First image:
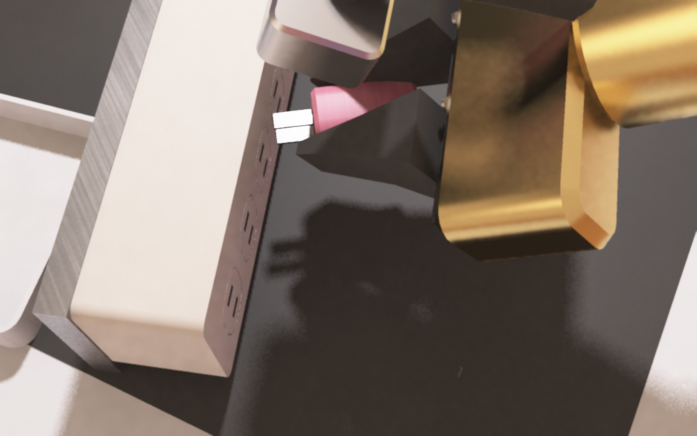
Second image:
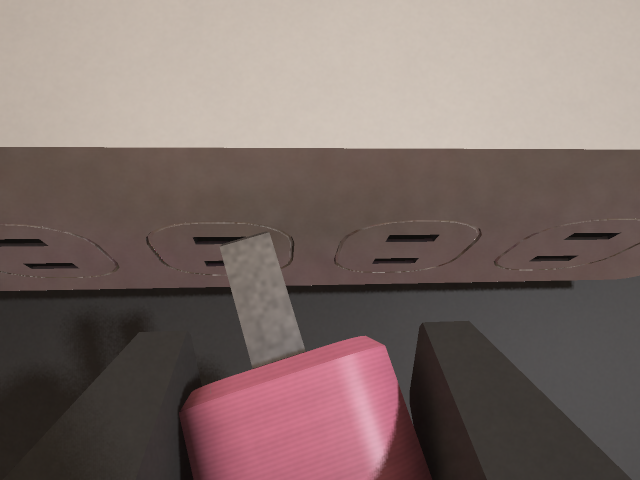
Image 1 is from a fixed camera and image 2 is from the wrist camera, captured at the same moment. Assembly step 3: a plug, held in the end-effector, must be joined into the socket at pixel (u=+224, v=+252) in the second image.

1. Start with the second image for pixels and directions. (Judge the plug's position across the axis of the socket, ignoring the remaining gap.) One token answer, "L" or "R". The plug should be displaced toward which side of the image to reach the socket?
L
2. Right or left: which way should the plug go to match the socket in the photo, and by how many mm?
Left, 4 mm
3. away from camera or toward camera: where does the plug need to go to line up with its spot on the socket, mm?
away from camera, 18 mm
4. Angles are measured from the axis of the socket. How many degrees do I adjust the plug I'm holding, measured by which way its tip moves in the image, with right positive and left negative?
16°
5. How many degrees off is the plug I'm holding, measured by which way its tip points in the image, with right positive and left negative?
-16°
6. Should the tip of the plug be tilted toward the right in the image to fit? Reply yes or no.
yes
